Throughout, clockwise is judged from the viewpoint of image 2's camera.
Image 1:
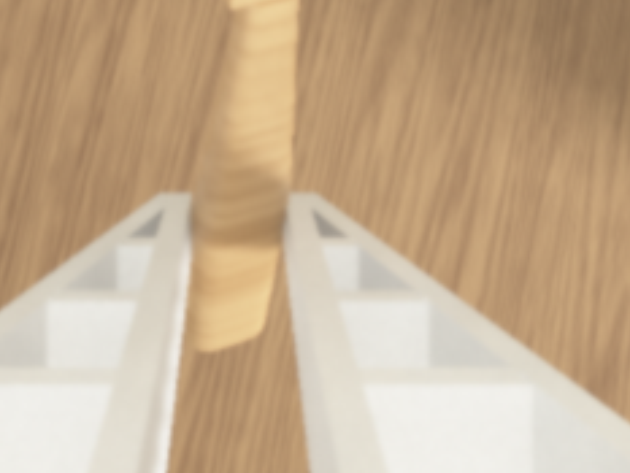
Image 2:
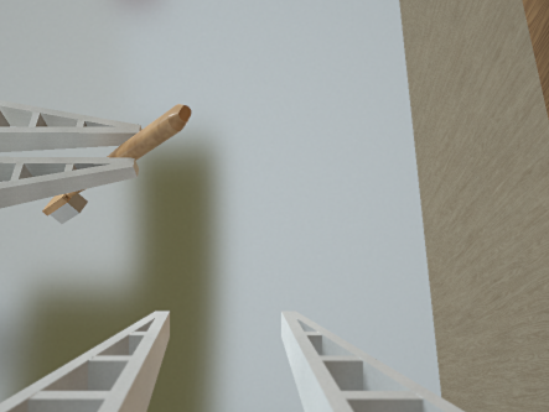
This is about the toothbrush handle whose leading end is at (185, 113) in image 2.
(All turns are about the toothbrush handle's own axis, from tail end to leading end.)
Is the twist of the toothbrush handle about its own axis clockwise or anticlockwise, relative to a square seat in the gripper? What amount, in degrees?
clockwise, 20°
